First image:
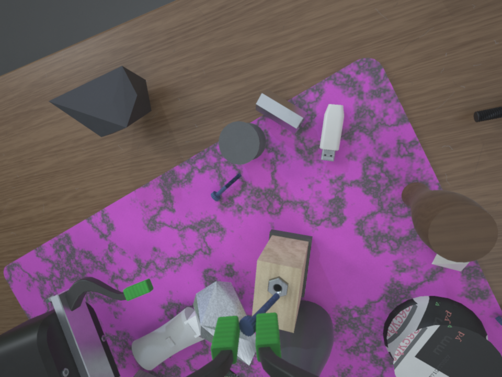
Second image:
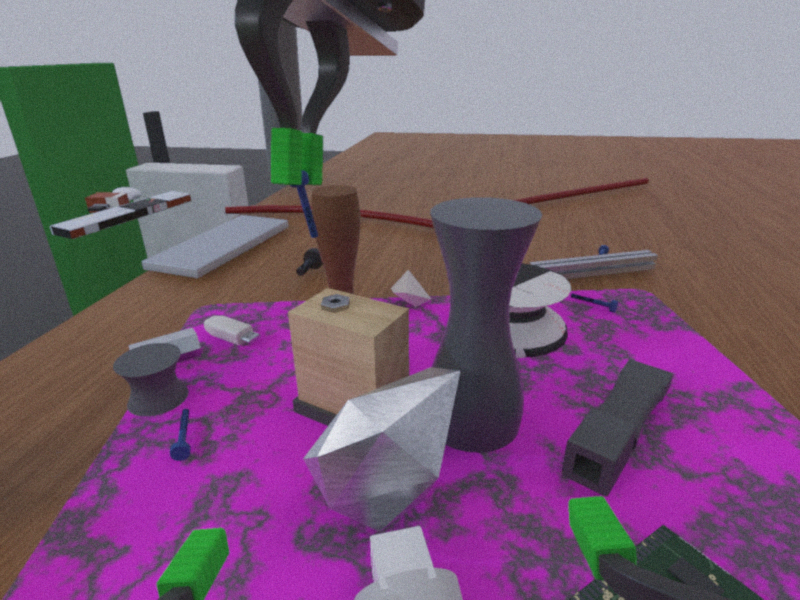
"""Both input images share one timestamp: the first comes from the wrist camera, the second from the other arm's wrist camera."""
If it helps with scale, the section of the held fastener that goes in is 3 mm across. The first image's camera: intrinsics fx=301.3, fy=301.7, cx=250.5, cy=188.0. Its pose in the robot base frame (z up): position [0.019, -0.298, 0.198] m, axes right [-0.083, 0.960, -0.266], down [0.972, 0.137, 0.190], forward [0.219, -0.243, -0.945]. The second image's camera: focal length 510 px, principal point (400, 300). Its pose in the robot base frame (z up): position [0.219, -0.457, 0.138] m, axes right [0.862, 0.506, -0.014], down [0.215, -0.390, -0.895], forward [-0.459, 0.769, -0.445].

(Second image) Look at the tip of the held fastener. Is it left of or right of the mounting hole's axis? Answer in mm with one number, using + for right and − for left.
-6

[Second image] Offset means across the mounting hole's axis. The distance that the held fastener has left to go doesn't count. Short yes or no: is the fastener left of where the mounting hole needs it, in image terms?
Yes

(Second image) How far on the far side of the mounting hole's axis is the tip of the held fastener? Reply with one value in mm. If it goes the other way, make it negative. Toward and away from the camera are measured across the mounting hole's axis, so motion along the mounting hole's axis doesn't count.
9

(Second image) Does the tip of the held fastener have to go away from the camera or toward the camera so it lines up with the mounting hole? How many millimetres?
Toward, 9 mm

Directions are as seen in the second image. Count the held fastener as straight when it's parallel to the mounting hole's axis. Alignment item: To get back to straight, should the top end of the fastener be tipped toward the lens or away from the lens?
The top end should be tipped 15° away from the lens.

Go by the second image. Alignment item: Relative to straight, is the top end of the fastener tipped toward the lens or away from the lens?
The top end is tipped 15° toward the lens.

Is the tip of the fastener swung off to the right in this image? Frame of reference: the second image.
Yes.

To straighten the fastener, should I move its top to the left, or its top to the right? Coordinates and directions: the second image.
Top to the right

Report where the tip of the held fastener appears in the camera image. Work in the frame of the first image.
(277, 295)

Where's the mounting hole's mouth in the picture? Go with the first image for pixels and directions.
(277, 288)

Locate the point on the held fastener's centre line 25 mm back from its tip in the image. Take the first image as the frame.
(247, 326)

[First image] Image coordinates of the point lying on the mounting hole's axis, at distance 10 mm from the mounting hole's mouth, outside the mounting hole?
(273, 298)

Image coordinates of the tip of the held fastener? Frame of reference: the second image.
(314, 235)

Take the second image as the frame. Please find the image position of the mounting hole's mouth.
(335, 300)

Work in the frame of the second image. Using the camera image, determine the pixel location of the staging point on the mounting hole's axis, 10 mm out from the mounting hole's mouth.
(333, 276)

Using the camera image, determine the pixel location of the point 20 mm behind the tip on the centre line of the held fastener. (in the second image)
(301, 190)

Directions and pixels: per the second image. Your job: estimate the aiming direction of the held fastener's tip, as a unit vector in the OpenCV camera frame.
[0.12, 0.73, 0.67]

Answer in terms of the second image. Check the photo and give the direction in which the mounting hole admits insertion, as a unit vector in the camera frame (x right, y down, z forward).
[0.01, 0.90, 0.44]

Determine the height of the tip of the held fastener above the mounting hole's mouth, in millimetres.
24 mm

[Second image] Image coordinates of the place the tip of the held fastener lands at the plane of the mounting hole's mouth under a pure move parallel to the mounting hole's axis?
(319, 291)

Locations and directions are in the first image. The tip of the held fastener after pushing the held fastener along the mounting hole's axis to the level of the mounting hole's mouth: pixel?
(285, 272)

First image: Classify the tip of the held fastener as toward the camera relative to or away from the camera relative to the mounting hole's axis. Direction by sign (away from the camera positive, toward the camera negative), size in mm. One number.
-11

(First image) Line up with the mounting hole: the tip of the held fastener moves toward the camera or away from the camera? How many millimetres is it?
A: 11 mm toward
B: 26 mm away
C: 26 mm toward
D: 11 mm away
D

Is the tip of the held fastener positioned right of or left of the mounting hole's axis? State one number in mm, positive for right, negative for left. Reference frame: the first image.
1
